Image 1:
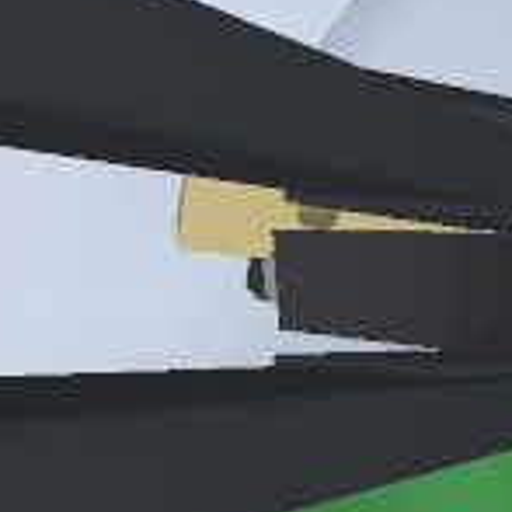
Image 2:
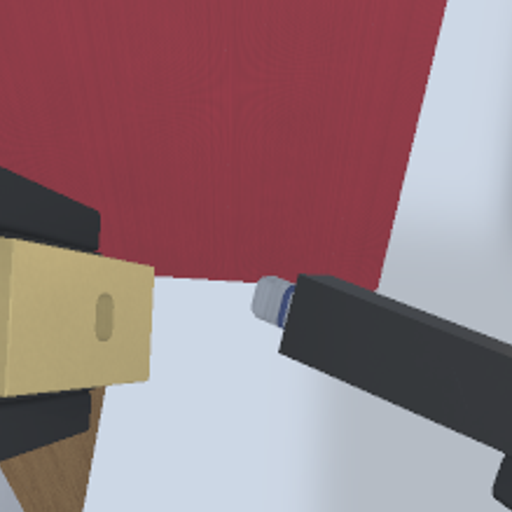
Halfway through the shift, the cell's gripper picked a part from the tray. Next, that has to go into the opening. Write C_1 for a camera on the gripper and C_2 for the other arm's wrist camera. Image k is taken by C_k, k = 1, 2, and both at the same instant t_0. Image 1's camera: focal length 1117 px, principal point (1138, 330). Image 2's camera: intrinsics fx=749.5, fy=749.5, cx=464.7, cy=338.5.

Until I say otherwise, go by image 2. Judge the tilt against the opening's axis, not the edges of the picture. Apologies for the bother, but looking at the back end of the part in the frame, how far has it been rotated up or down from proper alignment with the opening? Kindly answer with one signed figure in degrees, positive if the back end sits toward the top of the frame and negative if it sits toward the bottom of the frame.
-17°
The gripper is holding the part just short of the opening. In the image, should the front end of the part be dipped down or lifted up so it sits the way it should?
down
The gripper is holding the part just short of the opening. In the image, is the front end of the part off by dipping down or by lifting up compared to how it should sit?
up
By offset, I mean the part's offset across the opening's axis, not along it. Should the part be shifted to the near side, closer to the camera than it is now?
Yes
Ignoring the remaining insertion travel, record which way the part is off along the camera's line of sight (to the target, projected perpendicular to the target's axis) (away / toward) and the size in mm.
Away, 5 mm
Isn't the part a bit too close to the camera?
No
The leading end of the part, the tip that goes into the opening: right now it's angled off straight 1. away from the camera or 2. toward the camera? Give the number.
1
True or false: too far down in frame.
False
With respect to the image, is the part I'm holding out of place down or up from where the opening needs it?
up
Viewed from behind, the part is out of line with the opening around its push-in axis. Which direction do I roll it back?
Clockwise
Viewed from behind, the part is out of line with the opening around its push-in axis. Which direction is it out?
Counterclockwise
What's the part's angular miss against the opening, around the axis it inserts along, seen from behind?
8 degrees counterclockwise
